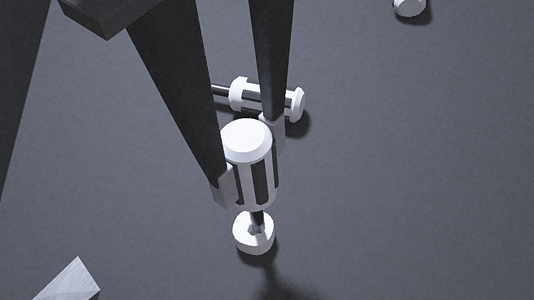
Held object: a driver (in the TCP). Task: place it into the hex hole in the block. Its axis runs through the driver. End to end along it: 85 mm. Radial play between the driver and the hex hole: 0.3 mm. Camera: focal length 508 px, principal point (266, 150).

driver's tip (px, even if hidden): (258, 228)
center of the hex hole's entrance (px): (254, 229)
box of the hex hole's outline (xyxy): [247, 223, 260, 235]
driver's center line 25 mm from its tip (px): (255, 206)
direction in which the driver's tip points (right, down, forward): [0.06, 0.58, 0.81]
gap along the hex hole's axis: 2.0 mm
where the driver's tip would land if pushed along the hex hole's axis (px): (259, 230)
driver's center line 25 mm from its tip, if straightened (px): (255, 206)
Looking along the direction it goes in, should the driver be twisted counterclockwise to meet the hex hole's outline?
Yes.
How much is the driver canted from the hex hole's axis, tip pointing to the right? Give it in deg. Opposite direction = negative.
0.0
